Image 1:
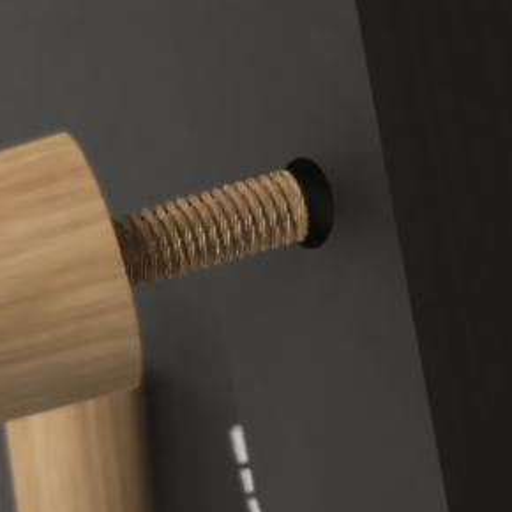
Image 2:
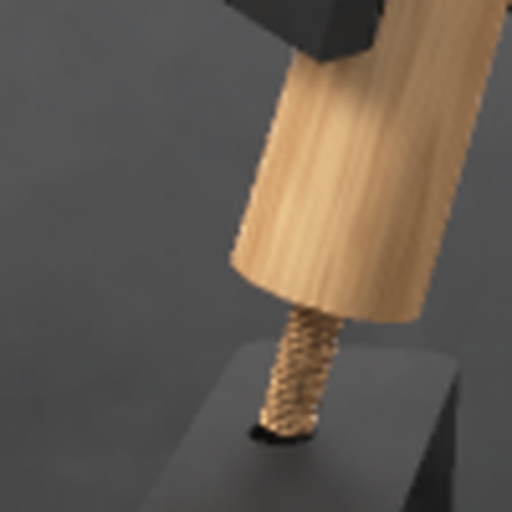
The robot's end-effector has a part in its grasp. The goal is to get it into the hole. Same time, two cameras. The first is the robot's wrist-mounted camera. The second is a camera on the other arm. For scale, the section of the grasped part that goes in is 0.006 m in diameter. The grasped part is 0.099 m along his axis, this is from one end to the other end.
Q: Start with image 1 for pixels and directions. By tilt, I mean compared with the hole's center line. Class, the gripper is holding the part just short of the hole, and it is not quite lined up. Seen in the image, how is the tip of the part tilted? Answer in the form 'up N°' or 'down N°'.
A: up 6°
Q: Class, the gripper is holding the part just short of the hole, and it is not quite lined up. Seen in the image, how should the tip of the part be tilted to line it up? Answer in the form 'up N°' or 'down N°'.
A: down 6°
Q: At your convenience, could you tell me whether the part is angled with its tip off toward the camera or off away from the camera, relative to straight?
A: Toward
